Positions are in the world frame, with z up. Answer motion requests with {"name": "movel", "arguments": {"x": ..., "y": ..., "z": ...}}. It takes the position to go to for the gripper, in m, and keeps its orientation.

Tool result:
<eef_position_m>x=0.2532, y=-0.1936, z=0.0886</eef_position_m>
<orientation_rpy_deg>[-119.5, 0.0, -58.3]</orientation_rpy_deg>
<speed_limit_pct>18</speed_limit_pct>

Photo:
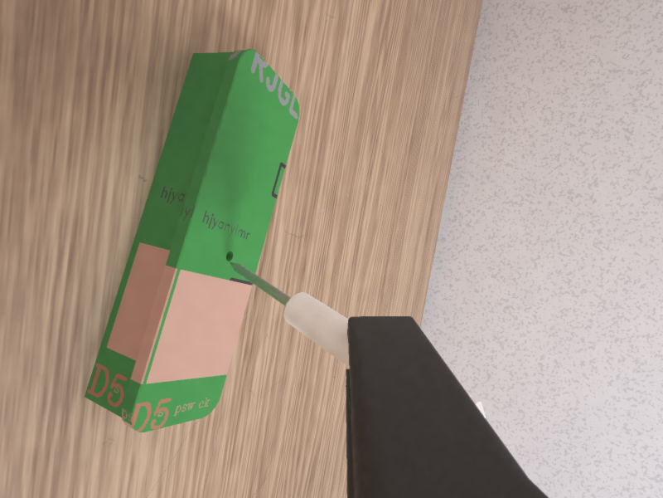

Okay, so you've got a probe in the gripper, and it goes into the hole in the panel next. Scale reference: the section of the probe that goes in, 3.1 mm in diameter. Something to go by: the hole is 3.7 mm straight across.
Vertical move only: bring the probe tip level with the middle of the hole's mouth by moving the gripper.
{"name": "movel", "arguments": {"x": 0.2532, "y": -0.1936, "z": 0.0866}}
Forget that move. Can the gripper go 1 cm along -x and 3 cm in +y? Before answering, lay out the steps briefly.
Now at x=0.2532, y=-0.1936, z=0.0886
Move by x=-0.0100, y=0.0300, z=0.0000
x: 0.2532 - 0.0100 = 0.2432
y: -0.1936 + 0.0300 = -0.1636
z: 0.0886 + 0.0000 = 0.0886
Answer: {"name": "movel", "arguments": {"x": 0.2432, "y": -0.1636, "z": 0.0886}}
